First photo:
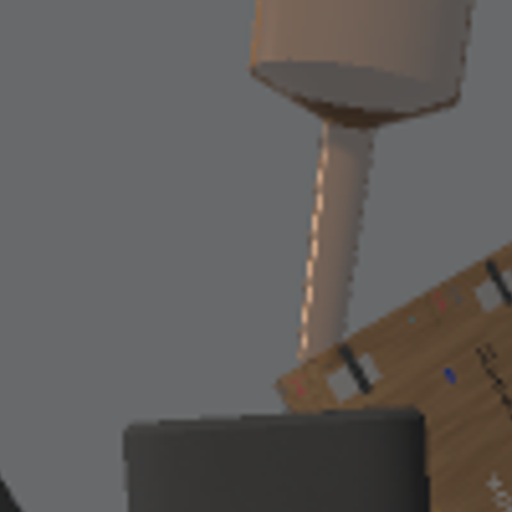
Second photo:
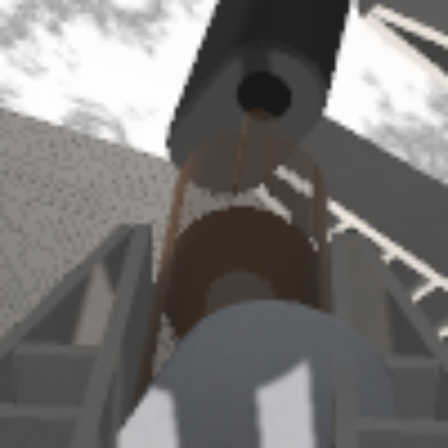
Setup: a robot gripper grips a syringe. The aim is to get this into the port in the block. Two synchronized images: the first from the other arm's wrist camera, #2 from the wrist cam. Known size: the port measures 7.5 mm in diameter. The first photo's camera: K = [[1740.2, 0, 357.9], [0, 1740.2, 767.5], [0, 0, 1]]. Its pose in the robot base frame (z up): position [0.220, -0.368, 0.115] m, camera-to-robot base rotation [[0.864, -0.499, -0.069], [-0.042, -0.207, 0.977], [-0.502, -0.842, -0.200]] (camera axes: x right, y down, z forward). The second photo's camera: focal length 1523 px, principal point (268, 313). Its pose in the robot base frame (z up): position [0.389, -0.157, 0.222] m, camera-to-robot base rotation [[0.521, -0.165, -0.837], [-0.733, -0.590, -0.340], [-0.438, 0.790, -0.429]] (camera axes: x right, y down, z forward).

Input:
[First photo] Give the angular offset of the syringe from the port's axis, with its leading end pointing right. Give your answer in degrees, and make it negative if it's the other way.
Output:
-11
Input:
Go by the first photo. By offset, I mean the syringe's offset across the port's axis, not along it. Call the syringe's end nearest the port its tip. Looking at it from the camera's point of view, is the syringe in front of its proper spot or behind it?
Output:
front
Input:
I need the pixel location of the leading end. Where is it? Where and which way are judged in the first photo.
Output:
(318, 363)
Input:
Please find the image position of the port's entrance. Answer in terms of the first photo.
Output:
(333, 410)
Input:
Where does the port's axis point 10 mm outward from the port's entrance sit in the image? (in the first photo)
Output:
(326, 296)
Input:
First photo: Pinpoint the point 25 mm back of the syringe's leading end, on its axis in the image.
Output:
(356, 69)
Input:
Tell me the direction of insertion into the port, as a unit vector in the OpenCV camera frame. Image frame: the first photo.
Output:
[0.06, 0.98, 0.21]
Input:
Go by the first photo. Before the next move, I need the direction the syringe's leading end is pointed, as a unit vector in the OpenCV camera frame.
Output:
[-0.14, 0.97, 0.19]
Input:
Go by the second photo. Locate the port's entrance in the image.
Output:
(264, 96)
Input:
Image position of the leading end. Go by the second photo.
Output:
(258, 122)
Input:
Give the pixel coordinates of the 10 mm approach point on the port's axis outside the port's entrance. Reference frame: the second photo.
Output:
(251, 137)
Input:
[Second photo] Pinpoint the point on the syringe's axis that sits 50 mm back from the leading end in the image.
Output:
(239, 317)
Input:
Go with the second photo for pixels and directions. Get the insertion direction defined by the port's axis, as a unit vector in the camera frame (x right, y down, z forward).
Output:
[0.16, -0.63, 0.76]
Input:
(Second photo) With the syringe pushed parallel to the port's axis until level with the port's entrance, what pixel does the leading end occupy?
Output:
(263, 105)
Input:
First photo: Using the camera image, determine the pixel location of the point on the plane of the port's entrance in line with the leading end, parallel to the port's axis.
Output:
(321, 411)
